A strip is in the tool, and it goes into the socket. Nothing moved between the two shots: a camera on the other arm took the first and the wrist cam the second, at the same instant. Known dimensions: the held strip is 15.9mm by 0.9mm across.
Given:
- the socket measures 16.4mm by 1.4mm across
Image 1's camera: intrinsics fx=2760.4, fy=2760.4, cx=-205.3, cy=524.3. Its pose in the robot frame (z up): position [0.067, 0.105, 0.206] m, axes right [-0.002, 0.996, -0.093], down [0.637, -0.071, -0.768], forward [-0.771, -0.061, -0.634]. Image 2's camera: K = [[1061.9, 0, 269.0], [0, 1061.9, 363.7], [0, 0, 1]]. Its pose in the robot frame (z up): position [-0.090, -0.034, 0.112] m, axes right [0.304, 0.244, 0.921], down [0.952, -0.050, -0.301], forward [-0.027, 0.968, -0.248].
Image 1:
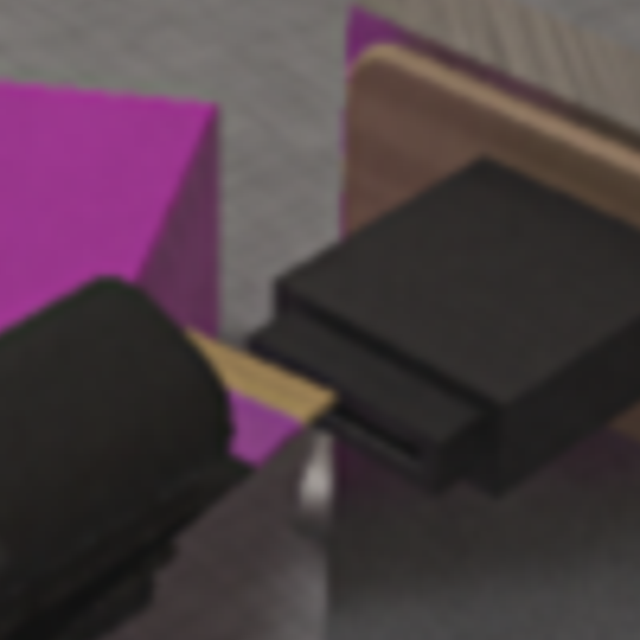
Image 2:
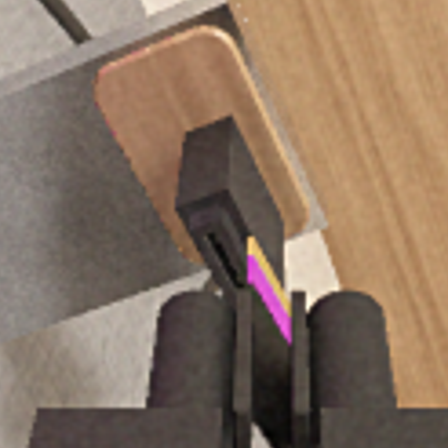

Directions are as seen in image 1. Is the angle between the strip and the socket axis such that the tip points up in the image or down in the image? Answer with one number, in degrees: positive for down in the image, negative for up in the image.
-7
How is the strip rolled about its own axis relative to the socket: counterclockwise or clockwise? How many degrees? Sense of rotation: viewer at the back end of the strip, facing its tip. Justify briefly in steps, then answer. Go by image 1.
Across its tip, its midline runs from (170, 326) to (334, 399)
Matched to the socket, that would run from (170, 326) to (334, 398)
So it's rolled about 0°
Answer: 0 deg
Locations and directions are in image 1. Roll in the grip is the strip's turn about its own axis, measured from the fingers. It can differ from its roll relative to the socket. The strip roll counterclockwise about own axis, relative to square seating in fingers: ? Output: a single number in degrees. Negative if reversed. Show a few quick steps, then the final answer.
Across its tip, its midline runs from (170, 326) to (334, 399)
Square in the fingers, that would run from (175, 298) to (327, 426)
So it's rolled about 23° counterclockwise
Answer: 23
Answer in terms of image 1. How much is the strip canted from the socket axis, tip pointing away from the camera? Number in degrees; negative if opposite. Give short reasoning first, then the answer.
Tip at (250, 362)
10 mm back along its center line: (171, 428)
If it were straight, that would be at (158, 417)
The difference has a component of 4.1 px toward the camera
At about 7.25 px/mm, that's 4.1 / 7.25 = 0.6 mm
Its back end leans asin(0.6 / 10) = 3° that way, so its tip points away from the camera
Answer: 3
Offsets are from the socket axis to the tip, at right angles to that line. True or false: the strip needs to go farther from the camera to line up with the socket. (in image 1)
True
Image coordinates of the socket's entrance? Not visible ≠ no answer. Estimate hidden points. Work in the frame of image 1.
(339, 414)
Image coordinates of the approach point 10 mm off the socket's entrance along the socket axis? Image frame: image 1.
(252, 469)
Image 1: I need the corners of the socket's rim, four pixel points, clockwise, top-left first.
(265, 364), (417, 451), (416, 465), (264, 378)
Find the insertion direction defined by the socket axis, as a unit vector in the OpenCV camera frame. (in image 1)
[0.78, -0.45, 0.44]
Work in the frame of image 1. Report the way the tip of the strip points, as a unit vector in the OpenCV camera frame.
[0.69, -0.54, 0.49]
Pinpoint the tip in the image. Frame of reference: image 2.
(270, 273)
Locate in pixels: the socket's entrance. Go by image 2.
(231, 273)
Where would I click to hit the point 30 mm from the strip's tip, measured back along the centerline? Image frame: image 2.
(273, 419)
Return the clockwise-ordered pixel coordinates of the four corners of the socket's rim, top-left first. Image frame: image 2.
(206, 236), (214, 233), (254, 308), (246, 311)
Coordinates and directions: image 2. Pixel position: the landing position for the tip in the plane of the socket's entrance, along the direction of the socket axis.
(270, 245)
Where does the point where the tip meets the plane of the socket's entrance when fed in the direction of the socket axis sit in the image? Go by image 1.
(319, 320)
